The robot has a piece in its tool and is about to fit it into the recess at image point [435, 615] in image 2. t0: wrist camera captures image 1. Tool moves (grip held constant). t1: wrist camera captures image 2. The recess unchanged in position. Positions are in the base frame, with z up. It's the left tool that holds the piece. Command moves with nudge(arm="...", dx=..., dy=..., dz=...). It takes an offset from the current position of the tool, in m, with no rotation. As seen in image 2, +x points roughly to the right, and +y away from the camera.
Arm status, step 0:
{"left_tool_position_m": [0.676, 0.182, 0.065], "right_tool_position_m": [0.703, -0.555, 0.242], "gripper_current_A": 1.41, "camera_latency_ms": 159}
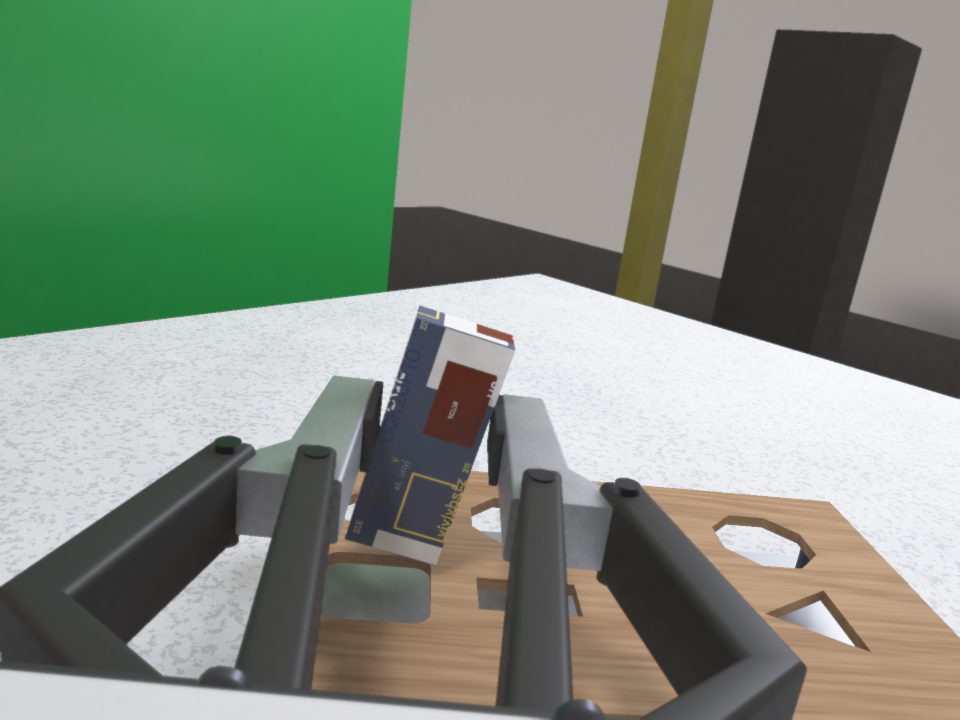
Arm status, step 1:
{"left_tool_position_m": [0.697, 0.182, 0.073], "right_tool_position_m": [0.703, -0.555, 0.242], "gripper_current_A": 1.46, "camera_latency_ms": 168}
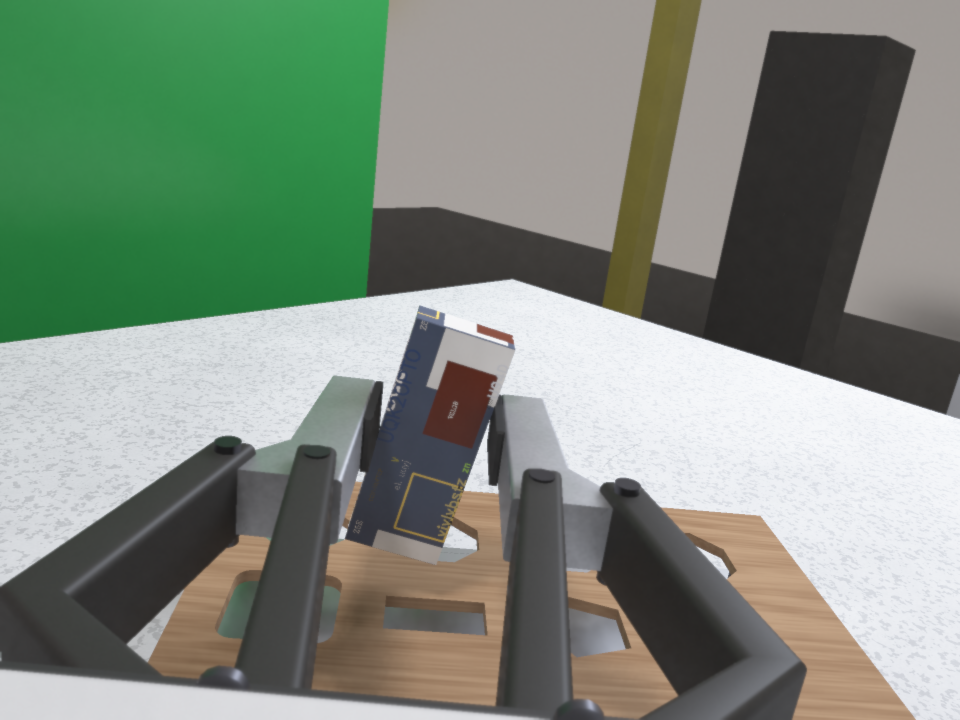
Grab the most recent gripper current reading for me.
1.46 A

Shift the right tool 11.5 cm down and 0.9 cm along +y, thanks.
nudge(arm="right", dx=0.000, dy=0.009, dz=-0.115)

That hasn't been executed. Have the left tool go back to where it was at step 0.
nudge(arm="left", dx=-0.021, dy=0.000, dz=-0.008)
